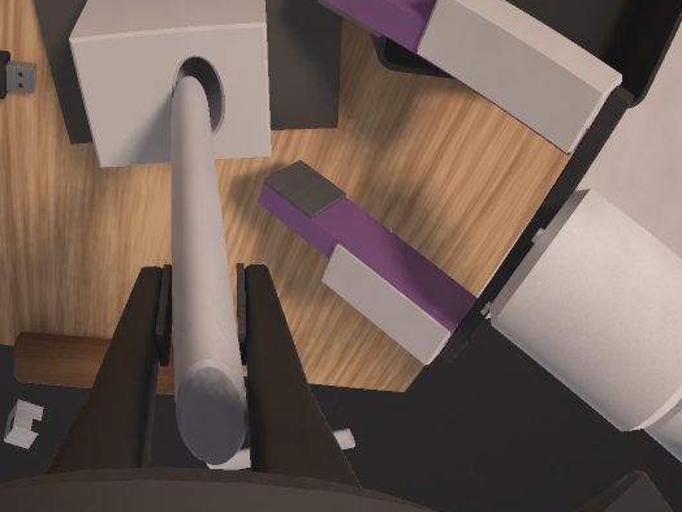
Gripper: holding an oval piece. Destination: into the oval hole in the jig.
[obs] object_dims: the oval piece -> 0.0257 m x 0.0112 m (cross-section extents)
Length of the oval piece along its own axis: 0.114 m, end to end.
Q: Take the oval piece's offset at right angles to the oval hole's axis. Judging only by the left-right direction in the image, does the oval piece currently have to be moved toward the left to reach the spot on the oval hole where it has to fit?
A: No
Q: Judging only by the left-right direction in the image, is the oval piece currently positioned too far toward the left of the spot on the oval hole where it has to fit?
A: Yes
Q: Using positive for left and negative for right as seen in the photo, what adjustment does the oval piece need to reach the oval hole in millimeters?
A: -1.9 mm
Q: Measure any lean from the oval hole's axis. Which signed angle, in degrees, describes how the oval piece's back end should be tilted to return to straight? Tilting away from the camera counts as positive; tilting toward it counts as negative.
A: +11°
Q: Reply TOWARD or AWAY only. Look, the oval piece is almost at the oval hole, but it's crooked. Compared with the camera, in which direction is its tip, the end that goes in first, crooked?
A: AWAY
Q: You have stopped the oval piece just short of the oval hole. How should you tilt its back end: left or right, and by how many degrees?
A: Left, 4°
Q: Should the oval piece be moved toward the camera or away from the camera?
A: toward the camera
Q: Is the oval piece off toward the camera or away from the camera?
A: away from the camera
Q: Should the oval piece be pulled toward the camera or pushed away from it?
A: pulled
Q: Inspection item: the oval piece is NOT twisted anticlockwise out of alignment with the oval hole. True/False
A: True
